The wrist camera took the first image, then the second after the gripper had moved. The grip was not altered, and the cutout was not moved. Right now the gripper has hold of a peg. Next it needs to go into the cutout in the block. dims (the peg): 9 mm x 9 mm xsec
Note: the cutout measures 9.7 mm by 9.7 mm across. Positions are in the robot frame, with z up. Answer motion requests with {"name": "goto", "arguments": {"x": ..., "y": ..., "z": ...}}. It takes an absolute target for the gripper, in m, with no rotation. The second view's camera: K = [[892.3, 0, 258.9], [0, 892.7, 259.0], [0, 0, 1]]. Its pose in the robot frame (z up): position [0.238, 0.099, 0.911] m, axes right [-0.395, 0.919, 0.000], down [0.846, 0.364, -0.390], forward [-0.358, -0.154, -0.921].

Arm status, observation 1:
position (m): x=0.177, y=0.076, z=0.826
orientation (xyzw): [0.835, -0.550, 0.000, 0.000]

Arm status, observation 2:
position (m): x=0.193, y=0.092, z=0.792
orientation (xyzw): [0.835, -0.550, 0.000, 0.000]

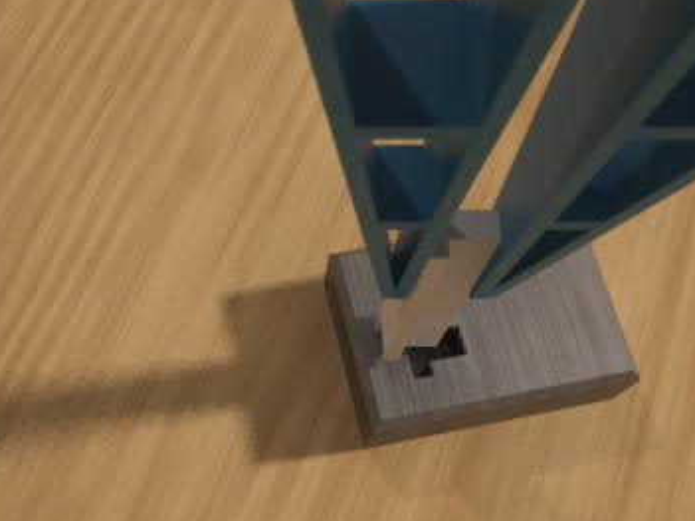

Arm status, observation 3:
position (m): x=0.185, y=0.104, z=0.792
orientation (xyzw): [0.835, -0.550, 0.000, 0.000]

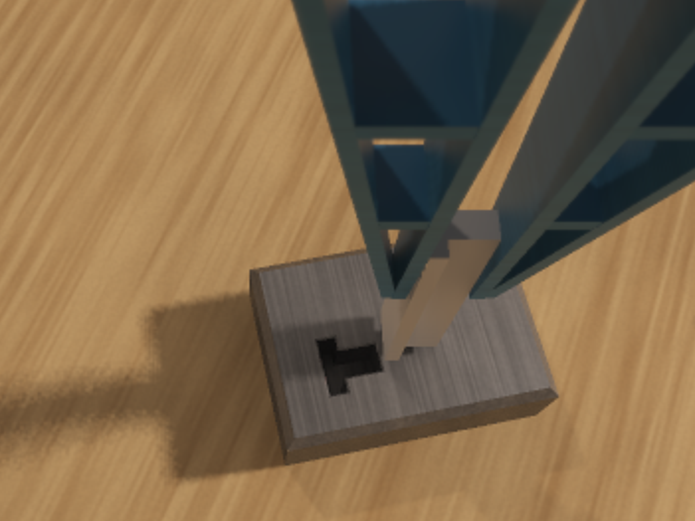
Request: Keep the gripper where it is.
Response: {"name": "goto", "arguments": {"x": 0.185, "y": 0.104, "z": 0.792}}

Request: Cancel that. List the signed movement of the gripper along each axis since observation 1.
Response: x=0.008, y=0.028, z=-0.034
